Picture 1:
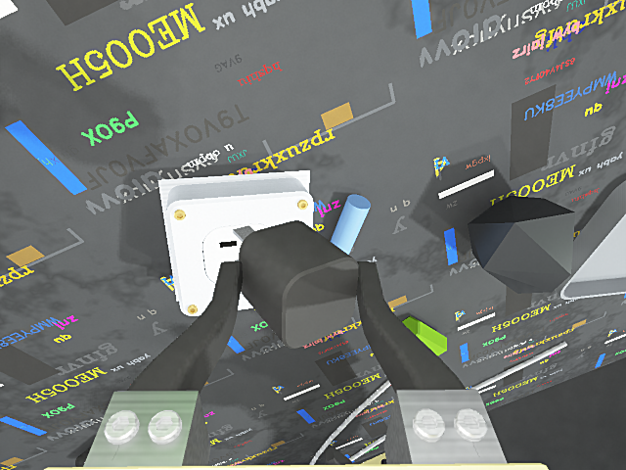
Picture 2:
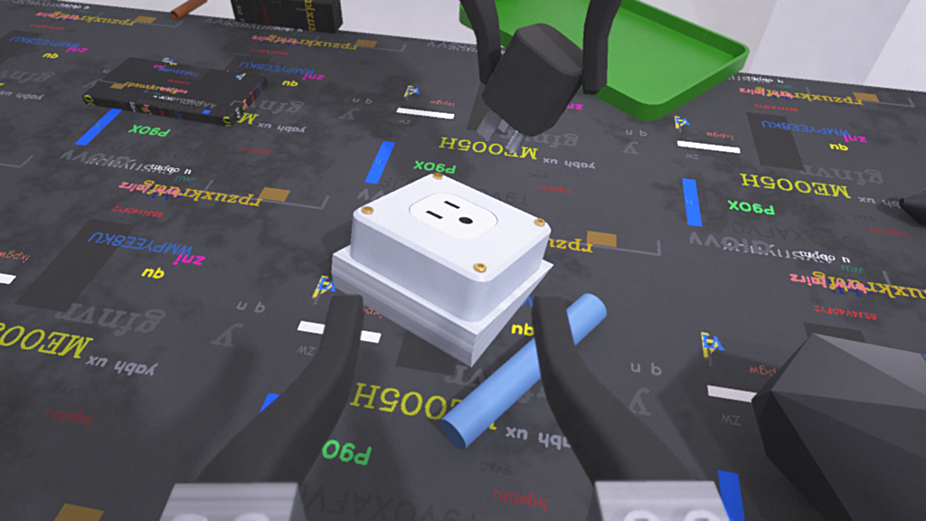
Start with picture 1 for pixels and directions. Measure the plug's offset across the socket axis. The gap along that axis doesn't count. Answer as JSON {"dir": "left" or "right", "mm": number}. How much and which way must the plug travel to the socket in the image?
{"dir": "left", "mm": 6.6}

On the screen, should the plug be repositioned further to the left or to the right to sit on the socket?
It should be repositioned further to the left.

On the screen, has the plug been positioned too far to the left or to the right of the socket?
It has been positioned too far to the right.

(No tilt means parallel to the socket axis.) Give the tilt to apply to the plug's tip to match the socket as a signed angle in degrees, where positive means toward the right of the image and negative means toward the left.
+18.4°

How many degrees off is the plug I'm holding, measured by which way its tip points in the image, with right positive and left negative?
-18.4°

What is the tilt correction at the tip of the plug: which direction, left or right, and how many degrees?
Right, 18.4°

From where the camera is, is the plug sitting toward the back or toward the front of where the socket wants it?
front

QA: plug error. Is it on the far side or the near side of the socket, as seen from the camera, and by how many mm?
Near side, 20.5 mm

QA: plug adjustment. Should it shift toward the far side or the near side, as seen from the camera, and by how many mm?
Far side, 20.5 mm

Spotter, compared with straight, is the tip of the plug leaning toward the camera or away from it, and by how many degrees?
Toward the camera, 5.8°

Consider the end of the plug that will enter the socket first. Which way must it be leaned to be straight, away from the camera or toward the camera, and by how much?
Away from the camera, 5.8°

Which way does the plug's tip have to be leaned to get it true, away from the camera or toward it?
Away
